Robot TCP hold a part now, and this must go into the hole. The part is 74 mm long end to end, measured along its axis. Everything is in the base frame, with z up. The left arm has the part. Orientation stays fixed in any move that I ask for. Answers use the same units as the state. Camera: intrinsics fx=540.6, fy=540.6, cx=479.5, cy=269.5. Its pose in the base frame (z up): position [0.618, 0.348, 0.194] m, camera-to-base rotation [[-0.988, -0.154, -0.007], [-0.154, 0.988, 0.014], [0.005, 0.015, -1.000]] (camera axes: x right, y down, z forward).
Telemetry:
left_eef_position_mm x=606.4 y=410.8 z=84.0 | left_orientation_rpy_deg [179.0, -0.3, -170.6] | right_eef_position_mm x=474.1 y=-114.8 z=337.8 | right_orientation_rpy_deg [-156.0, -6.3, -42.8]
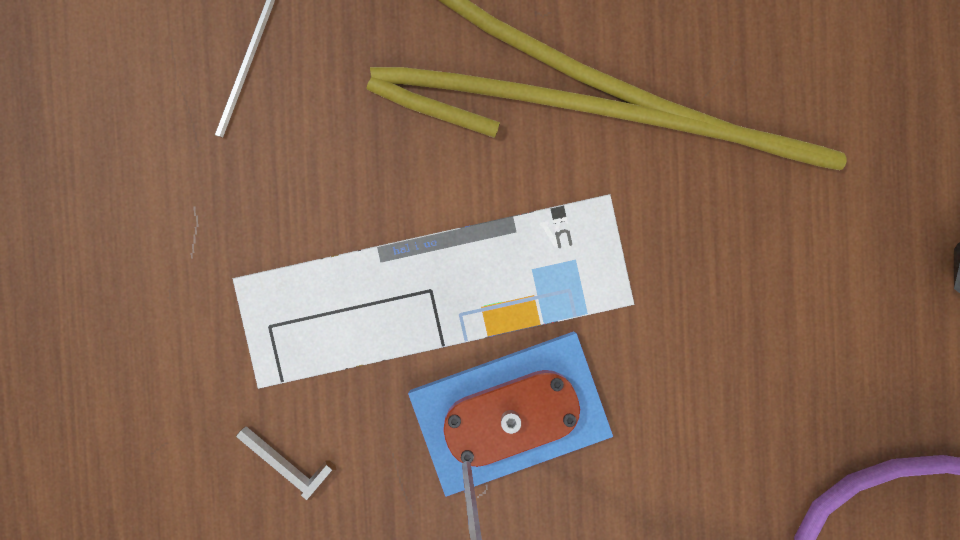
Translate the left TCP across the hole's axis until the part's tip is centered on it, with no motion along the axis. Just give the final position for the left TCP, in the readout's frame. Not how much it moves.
x=592.3 y=403.6 z=84.0
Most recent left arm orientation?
[179.0, -0.3, -170.6]
